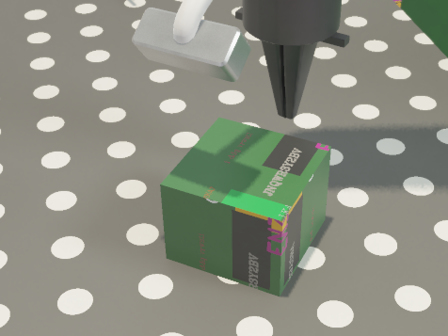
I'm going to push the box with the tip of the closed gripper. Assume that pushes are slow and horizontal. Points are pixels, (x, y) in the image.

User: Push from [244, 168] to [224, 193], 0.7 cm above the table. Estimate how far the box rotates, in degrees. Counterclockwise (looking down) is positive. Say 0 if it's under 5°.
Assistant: 14
